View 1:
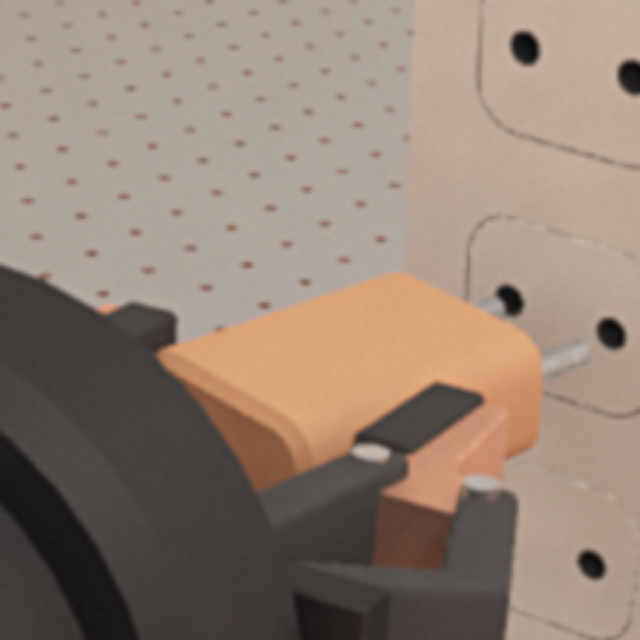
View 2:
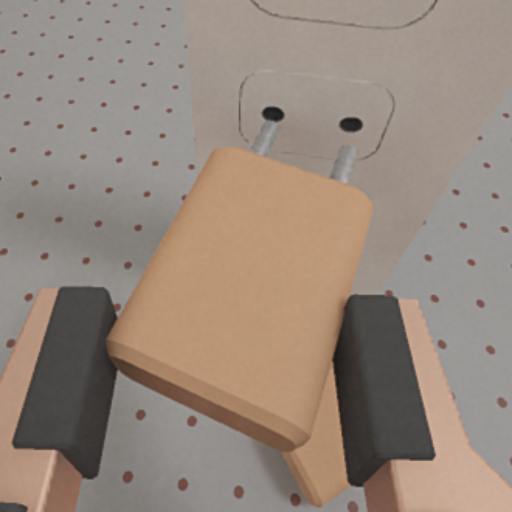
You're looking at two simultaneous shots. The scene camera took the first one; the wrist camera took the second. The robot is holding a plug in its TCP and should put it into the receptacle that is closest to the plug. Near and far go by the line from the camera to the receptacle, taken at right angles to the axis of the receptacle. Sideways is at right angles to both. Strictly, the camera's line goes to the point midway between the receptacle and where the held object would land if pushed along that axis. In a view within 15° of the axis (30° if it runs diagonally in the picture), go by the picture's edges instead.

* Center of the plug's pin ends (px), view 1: [540, 329]
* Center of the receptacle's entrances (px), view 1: [559, 317]
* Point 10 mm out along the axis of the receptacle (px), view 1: [525, 338]
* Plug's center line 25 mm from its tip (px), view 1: [420, 375]
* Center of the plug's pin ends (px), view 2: [309, 137]
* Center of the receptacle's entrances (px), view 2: [311, 119]
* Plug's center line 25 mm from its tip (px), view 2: [274, 223]
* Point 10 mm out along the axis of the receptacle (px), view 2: [308, 151]
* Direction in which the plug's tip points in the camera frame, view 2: [0.39, -0.73, 0.56]
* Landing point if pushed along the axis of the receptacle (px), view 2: [311, 119]
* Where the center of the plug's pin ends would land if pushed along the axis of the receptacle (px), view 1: [559, 317]
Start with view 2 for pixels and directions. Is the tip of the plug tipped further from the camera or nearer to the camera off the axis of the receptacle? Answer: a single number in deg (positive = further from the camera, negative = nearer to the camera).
0
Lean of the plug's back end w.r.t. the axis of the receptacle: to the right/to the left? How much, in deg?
13 deg left
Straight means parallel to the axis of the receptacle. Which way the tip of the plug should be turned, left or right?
It should be turned to the left.
